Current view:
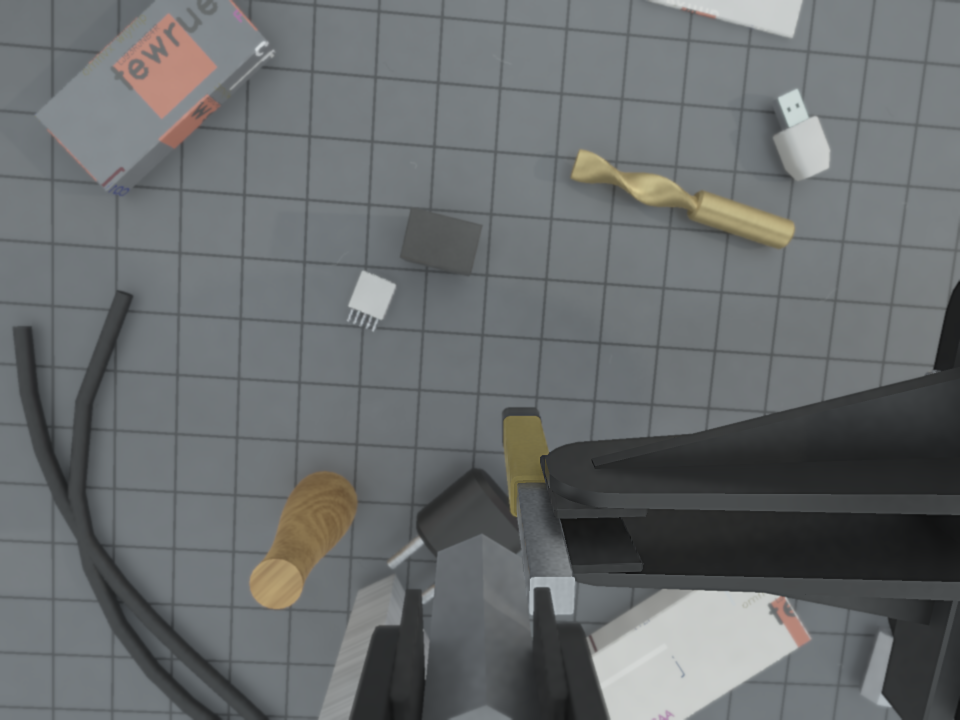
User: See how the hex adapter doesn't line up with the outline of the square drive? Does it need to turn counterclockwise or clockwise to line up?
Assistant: counterclockwise

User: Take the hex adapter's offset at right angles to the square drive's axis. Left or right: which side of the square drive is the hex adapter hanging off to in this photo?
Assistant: left

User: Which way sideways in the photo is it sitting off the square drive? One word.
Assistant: left

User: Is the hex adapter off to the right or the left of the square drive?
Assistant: It's off to the left.

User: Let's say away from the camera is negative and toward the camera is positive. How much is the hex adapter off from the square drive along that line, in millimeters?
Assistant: +4.8 mm

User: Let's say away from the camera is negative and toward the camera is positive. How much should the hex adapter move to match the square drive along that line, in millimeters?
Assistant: -4.8 mm

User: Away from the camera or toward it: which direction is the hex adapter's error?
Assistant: Toward the camera.
